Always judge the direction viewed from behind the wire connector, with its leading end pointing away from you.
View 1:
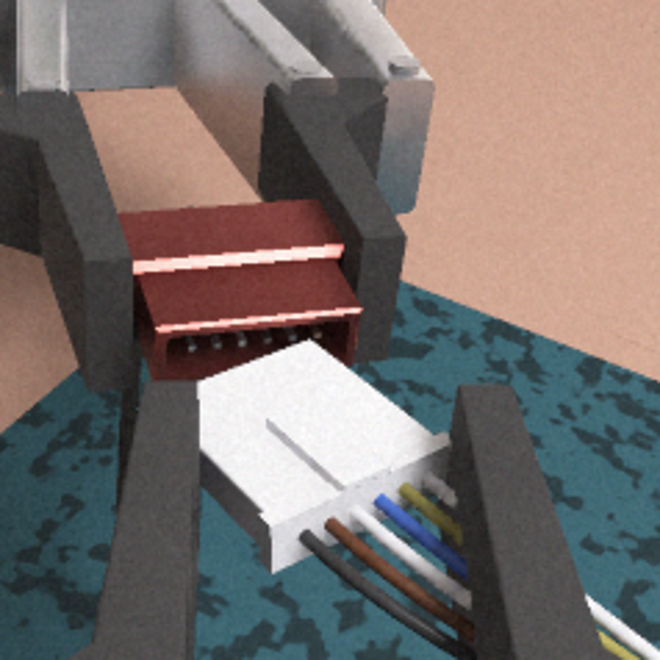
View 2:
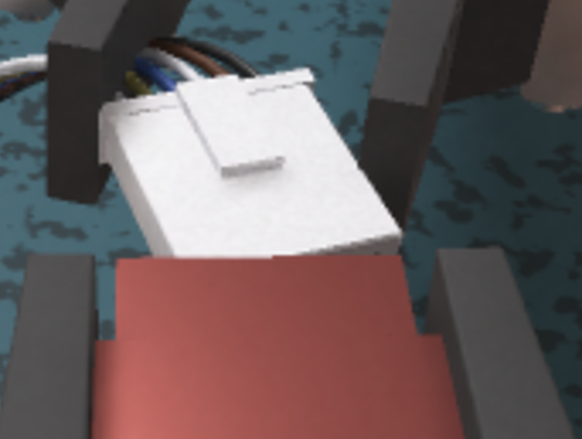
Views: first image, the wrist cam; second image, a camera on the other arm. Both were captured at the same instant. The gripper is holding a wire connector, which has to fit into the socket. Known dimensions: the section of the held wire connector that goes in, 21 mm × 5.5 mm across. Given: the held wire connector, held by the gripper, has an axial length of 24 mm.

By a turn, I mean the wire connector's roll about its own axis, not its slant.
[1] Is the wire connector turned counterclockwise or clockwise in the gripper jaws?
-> counterclockwise
